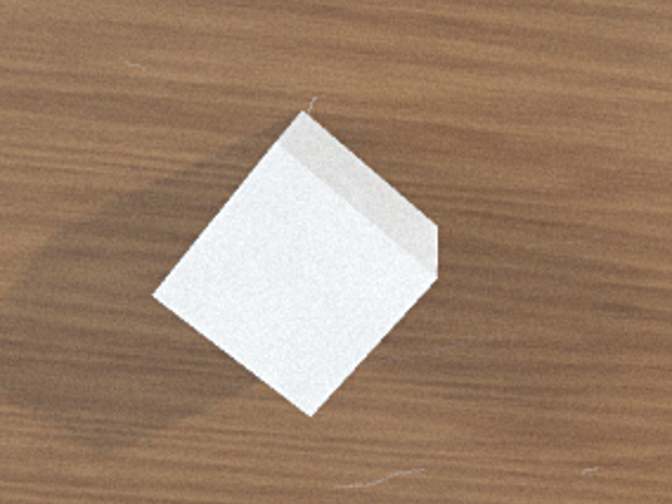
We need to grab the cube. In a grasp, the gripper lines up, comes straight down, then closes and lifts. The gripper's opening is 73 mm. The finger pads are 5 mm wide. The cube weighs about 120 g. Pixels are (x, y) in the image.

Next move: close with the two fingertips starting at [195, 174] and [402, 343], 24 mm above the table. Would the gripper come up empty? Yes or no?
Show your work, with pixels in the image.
Way in: clear.
The fingers overlap it by 27 mm from their tips.
Width at the pads: 50 mm
Once gripped, the pads press on it head-on.
Weight: about 120 g
Center of mass: [306, 258], 2 mm horizontally from the middle of where it's gripped
The pads can hold that.
Answer: No
